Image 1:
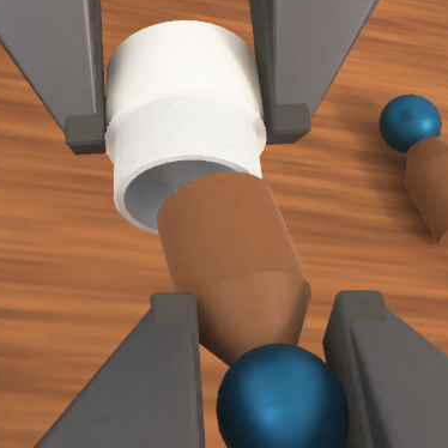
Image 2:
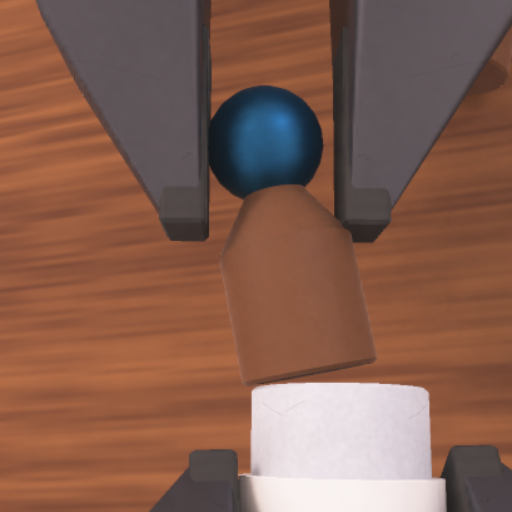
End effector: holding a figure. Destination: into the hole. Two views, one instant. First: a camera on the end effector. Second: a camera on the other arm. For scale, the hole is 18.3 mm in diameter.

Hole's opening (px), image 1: (188, 199)
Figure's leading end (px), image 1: (213, 208)
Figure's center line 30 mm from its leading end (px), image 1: (283, 415)
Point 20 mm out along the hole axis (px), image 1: (195, 331)
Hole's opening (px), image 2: (338, 389)
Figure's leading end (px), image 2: (310, 374)
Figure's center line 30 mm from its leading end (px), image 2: (263, 141)
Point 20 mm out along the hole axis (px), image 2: (336, 229)
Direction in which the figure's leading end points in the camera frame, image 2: [0.18, 0.97, -0.17]
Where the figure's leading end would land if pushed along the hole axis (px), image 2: (310, 388)
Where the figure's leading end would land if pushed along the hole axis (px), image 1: (213, 198)
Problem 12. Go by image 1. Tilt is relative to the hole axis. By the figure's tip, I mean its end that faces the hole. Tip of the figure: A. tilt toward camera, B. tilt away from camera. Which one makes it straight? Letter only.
A
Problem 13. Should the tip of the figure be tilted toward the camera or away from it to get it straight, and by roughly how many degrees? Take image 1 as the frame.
Toward the camera, 2°
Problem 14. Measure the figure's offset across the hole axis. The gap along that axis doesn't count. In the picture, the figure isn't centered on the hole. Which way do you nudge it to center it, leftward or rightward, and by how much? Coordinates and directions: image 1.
Leftward, 3 mm
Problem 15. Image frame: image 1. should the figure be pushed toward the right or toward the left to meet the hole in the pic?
toward the left
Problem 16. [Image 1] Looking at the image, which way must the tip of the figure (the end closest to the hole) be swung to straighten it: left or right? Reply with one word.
right
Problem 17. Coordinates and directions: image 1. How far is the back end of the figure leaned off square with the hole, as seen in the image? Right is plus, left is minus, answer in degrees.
11°
